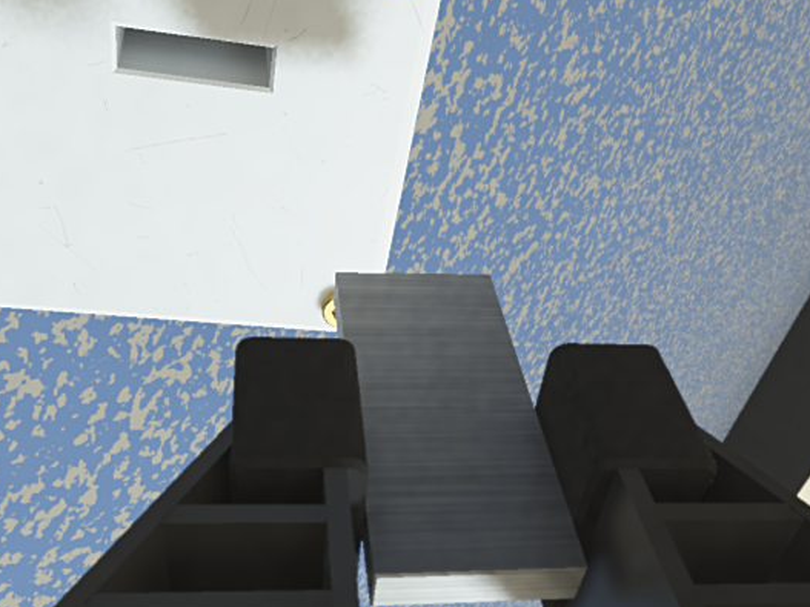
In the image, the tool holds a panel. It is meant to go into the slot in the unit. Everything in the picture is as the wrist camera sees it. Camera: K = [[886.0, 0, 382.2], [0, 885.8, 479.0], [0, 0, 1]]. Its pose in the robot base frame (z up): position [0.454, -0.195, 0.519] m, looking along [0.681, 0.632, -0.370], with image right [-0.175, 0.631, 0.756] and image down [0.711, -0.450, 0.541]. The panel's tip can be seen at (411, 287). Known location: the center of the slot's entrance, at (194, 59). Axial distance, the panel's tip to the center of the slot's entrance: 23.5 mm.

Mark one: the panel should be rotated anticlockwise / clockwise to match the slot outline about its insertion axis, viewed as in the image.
clockwise

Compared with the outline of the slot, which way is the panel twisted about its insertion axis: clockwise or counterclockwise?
It's twisted counterclockwise.

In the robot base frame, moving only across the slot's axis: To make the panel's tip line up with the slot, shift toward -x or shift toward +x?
-x

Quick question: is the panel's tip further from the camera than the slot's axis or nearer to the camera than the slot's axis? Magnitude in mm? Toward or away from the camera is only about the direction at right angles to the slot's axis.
Further, 16.2 mm

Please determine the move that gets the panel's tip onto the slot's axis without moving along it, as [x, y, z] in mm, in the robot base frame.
[-11.2, -16.5, -15.3]

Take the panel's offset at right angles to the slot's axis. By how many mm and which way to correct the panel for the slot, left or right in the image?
19.2 mm left

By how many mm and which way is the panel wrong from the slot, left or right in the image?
19.2 mm right

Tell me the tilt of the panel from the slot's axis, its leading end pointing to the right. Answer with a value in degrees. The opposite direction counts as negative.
1.1

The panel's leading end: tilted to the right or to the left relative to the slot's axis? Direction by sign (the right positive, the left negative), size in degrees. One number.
1.1

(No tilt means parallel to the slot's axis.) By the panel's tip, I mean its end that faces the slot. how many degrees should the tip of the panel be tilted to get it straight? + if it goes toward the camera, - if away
-1.9°

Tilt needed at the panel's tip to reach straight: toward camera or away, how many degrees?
Away, 1.9°

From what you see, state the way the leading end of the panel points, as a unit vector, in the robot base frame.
[-0.04, 0.69, -0.73]

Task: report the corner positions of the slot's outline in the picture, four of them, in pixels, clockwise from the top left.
(114, 26), (273, 48), (269, 89), (116, 69)

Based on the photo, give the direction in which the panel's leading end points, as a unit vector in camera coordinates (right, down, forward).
[-0.11, -0.73, 0.68]

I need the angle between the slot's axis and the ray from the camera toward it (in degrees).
19.8 degrees

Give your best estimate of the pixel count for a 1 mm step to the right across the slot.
9.4

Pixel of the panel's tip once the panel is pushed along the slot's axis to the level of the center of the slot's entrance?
(382, 180)

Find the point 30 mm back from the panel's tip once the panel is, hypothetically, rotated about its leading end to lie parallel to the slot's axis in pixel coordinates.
(468, 498)

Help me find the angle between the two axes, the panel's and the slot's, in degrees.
2.2 degrees
